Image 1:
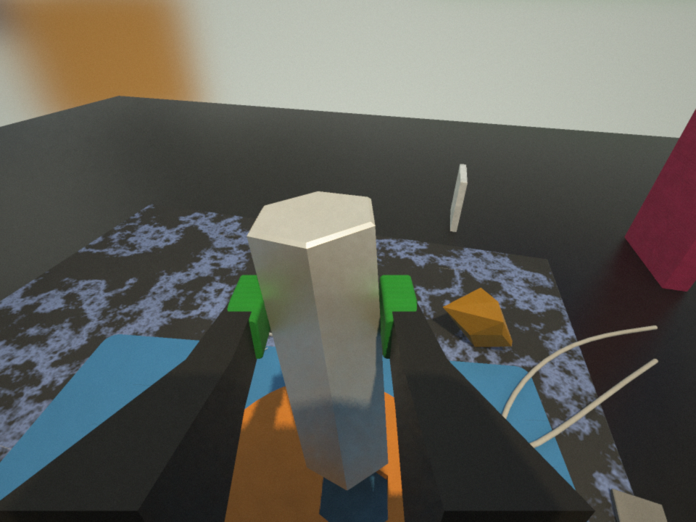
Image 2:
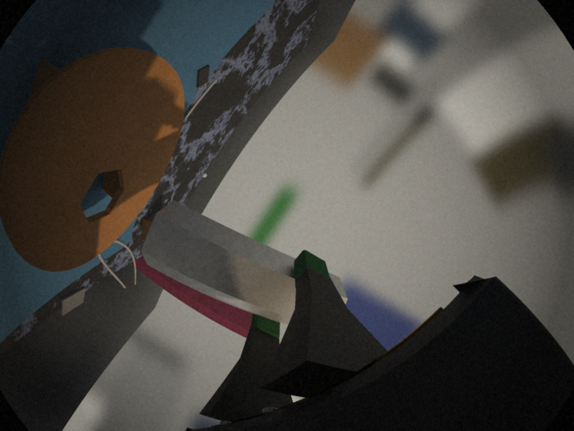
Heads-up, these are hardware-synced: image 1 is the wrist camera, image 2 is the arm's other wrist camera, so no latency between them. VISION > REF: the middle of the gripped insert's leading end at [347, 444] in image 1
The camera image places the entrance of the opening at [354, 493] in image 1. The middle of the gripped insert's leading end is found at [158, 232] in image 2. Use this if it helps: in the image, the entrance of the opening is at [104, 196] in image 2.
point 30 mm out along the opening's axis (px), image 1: [356, 467]
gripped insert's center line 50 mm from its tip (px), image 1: [336, 368]
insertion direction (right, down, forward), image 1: [-0.01, 0.81, 0.59]
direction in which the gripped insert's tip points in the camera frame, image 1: [0.09, 0.86, 0.50]
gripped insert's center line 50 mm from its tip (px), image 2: [234, 269]
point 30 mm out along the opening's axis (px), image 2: [133, 222]
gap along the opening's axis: 48 mm
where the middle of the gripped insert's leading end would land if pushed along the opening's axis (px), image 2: [107, 189]
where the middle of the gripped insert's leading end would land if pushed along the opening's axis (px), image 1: [346, 488]
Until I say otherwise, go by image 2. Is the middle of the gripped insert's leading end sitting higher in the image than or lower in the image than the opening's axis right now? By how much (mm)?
higher, 5 mm
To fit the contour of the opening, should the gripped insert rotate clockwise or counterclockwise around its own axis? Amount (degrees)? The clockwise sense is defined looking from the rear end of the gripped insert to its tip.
clockwise, 4°
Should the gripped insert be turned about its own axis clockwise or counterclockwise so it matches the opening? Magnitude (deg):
clockwise, 4°
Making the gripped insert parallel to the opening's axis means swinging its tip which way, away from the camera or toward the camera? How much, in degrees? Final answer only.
0°
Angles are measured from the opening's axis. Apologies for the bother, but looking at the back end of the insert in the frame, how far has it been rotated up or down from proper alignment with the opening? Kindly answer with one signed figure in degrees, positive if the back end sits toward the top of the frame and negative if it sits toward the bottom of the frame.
+8°
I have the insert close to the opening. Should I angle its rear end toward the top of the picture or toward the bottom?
Bottom
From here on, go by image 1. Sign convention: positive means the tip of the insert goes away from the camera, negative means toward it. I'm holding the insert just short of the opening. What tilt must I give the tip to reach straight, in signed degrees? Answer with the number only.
5
